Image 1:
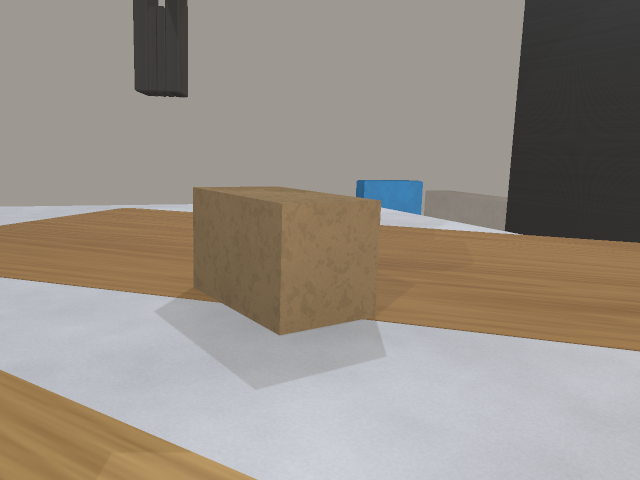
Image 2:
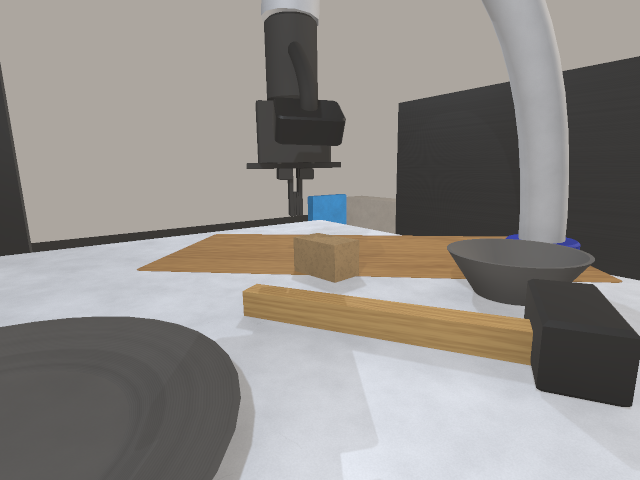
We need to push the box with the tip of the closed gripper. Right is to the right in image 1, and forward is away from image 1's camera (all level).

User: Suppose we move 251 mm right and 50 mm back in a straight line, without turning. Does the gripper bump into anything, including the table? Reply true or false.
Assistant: false
